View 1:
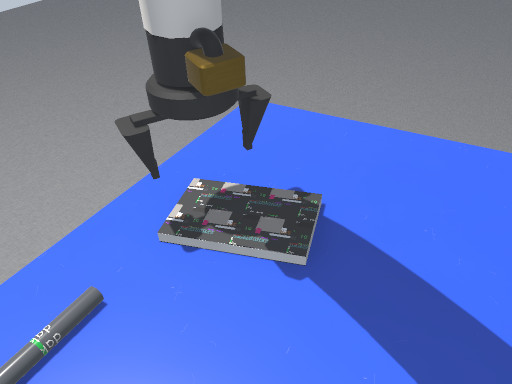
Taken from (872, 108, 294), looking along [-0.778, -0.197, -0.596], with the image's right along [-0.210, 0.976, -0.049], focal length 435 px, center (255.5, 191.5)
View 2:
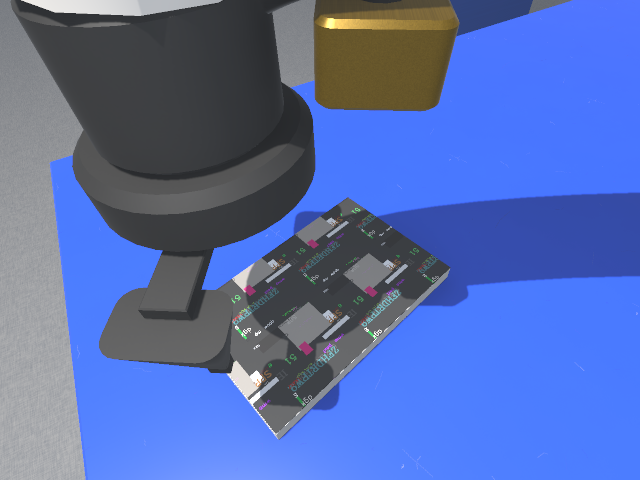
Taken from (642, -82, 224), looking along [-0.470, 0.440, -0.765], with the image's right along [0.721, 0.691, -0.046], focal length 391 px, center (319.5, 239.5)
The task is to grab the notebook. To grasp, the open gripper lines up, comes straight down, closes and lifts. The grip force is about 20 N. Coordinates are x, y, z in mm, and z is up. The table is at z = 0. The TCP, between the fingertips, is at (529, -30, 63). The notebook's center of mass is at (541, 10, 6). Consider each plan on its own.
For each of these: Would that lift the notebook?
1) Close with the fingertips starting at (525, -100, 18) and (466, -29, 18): No
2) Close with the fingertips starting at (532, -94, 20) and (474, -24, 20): No
